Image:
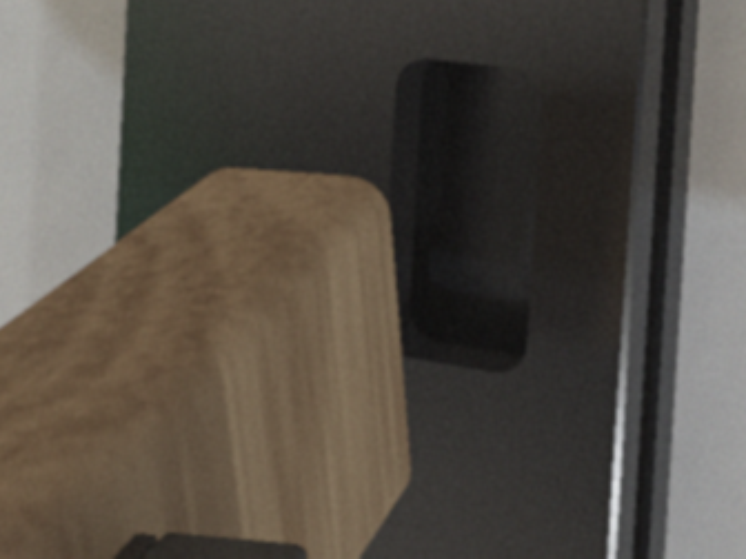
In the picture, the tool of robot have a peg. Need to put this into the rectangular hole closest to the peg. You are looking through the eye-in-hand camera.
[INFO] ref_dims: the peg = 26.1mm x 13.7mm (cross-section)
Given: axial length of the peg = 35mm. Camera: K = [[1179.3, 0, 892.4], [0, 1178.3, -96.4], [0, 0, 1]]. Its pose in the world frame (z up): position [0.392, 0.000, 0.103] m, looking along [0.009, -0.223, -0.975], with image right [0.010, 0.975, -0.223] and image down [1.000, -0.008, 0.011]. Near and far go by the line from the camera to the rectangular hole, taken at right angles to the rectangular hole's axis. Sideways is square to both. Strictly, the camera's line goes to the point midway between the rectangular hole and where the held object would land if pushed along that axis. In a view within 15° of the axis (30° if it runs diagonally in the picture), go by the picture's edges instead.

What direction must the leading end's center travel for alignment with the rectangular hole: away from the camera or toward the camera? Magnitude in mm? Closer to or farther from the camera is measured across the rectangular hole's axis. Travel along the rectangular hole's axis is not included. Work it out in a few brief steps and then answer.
Leading end at (307, 338), rectangular hole at (460, 214)
Gap along the axis ≈ 18.7 mm
Pushed straight in, it lands at (459, 259)
Its miss has a component of 18.9 px away from the camera
Scale that way ≈ 10.19 px/mm
Offset = 18.9 / 10.19 = 1.9 mm
=> Toward, 1.9 mm

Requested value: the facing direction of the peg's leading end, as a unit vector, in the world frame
[-0.23, -0.14, -0.96]

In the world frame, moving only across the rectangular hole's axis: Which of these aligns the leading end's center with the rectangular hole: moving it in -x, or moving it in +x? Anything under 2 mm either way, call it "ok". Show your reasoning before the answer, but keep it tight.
Move down in the image ≈ -3.4 mm, along [0.90, 0.44, 0.00]
Move away from the camera ≈ -1.9 mm, along [0.44, -0.90, 0.00]
x: -3.4 × 0.9 + -1.9 × 0.44 = -3.9 mm
=> -x

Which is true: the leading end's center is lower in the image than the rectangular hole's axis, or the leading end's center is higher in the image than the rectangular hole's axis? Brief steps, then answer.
Leading end at (307, 338), rectangular hole at (460, 214)
Gap along the axis ≈ 18.7 mm
Pushed straight in, it lands at (459, 259)
Its miss has a component of 39.6 px down in the image
Scale that way ≈ 11.55 px/mm
Offset = 39.6 / 11.55 = 3.4 mm
=> Lower

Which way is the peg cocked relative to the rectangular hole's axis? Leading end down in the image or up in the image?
Up

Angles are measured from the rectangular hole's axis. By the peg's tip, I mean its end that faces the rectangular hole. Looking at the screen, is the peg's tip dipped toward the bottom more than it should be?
No

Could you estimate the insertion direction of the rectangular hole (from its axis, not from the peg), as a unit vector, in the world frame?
[0.00, 0.00, -1.00]
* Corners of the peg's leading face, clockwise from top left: (195, 166), (386, 179), (412, 500), (235, 485)
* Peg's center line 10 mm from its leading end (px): (219, 433)
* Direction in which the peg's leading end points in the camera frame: [0.08, -0.24, 0.97]
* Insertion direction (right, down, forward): [0.22, -0.01, 0.97]
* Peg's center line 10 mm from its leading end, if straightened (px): (195, 397)
